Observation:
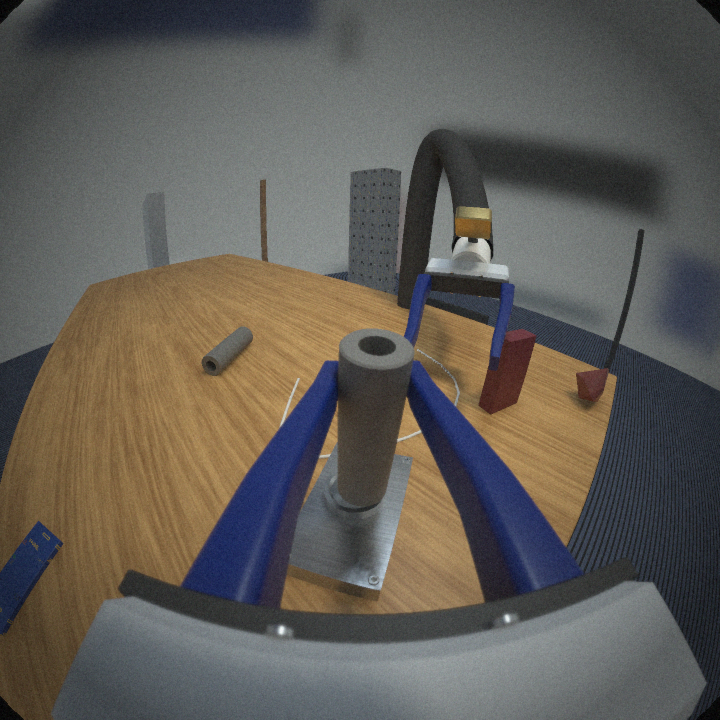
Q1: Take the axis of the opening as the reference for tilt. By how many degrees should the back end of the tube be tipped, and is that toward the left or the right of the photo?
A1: 2°, toward the left.
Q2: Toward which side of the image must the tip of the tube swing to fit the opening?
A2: Right
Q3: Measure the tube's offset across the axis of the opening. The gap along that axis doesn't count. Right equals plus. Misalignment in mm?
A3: 5 mm
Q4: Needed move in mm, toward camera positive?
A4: -8 mm
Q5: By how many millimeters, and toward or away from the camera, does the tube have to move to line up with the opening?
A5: 8 mm away from the camera.
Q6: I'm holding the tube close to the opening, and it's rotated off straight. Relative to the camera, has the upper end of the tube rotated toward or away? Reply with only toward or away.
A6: toward
